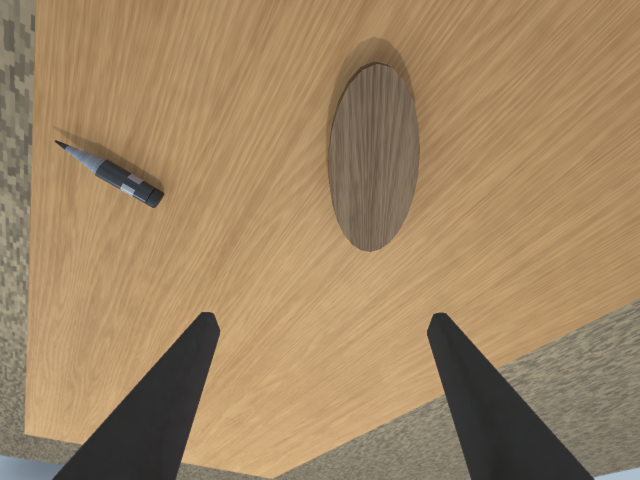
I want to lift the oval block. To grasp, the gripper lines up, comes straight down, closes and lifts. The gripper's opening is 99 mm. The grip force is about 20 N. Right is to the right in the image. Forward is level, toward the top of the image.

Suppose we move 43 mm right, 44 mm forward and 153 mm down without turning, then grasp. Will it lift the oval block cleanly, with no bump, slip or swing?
Yes.
